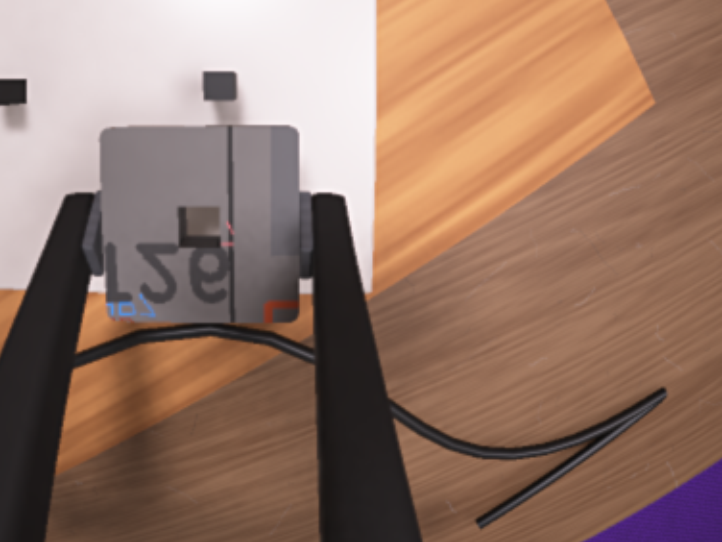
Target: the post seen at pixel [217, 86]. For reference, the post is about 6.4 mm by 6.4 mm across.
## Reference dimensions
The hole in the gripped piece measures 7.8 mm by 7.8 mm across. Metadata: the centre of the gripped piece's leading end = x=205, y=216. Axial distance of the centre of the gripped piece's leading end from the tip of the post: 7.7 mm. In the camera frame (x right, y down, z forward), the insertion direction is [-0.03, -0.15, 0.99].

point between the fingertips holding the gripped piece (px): x=203, y=205
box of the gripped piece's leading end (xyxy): [115, 125, 296, 303]
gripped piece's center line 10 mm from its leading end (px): x=200, y=224
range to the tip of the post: 13.4 cm
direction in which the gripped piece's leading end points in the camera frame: [-0.03, -0.10, 0.99]
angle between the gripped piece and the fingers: 40 degrees
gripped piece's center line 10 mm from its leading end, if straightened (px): x=200, y=227
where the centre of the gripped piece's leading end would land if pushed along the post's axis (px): x=208, y=209
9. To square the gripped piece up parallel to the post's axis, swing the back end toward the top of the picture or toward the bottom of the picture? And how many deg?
3 degrees down
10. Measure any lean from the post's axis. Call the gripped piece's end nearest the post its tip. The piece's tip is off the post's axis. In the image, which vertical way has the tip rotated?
Down
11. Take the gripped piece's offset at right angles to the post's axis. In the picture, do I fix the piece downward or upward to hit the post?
Fix it upward in the picture.
